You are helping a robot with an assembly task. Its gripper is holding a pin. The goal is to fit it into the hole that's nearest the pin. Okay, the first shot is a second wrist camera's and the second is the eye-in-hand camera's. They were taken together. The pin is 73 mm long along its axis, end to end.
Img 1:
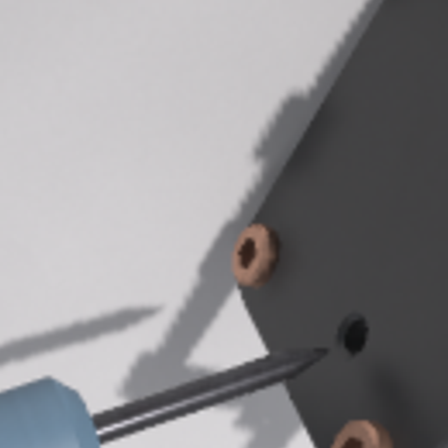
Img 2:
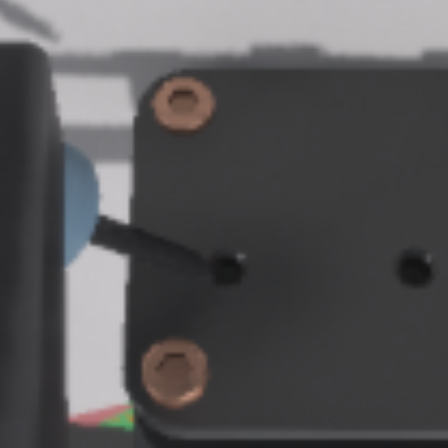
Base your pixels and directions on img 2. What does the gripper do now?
Tilt the pin's rear end 31.4 degrees right and 2.8 degrees away from the camera, pivoting on its tip. Shift the pin 1 mm right and 1 mm away from the camera. Then push it straight in.
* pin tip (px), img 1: [328, 350]
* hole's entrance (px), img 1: [351, 335]
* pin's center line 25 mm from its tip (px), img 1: [79, 435]
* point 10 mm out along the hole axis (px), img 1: [267, 316]
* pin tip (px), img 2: [213, 272]
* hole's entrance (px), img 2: [226, 268]
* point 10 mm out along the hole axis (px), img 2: [223, 232]
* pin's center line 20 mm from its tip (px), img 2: [89, 226]
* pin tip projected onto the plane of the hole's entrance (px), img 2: [214, 280]
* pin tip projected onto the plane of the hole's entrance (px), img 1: [349, 355]
